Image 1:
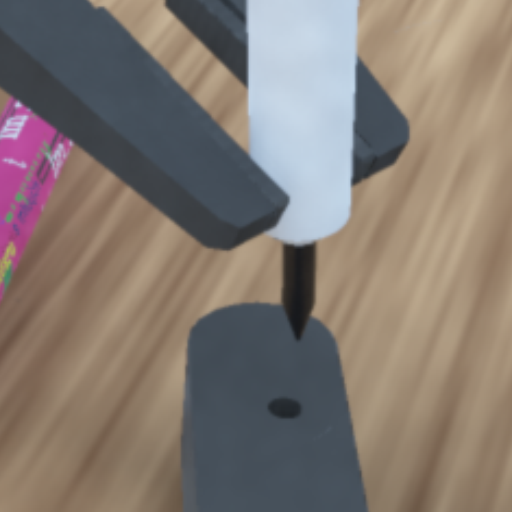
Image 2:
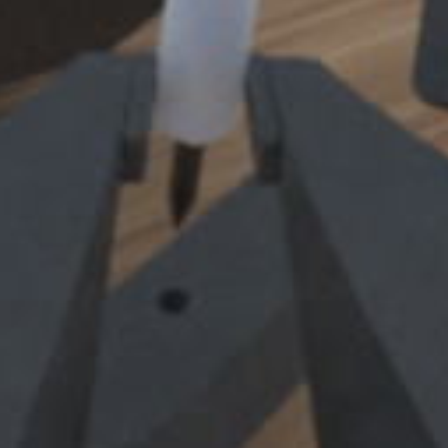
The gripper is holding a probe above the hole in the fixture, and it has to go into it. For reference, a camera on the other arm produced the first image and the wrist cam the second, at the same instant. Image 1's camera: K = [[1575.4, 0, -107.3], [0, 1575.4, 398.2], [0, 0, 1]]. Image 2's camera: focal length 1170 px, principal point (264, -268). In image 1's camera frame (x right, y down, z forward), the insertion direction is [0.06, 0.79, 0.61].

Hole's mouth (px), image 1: (285, 408)
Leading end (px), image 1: (298, 339)
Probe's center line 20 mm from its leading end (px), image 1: (299, 202)
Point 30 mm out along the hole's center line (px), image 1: (308, 198)
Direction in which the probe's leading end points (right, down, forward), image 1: [0.16, 0.73, 0.66]
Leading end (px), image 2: (176, 229)
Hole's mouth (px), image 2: (174, 301)
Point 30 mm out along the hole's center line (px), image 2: (173, 116)
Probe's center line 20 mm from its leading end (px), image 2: (195, 103)
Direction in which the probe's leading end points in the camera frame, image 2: [-0.15, 0.93, 0.35]
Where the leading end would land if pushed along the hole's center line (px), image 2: (176, 294)
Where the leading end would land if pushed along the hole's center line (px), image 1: (289, 412)
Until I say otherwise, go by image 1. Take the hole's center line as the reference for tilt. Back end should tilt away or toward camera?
away
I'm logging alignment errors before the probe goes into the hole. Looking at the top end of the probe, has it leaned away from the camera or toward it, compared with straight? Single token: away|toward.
toward
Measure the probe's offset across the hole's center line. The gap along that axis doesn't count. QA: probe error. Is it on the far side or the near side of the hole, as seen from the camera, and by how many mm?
Near side, 0.9 mm
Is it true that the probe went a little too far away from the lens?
No
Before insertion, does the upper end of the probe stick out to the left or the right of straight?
left
